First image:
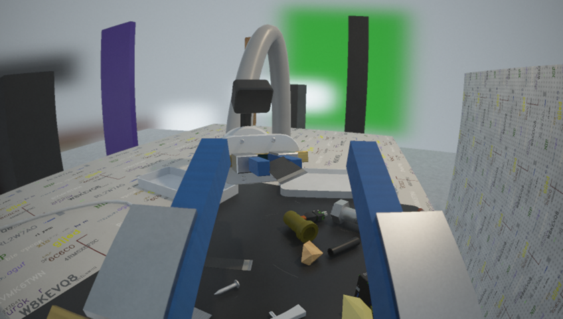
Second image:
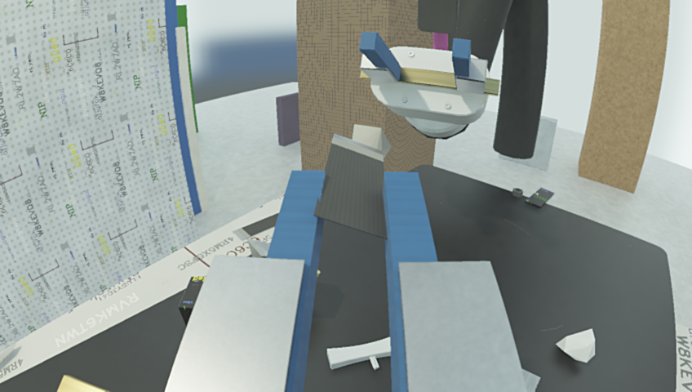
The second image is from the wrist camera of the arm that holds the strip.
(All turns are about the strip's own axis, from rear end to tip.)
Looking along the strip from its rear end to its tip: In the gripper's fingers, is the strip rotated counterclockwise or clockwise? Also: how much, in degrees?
clockwise, 20°
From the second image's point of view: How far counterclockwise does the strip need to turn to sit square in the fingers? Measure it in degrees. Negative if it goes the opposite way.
20
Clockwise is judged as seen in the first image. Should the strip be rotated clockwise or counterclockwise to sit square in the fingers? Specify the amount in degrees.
clockwise, 20°
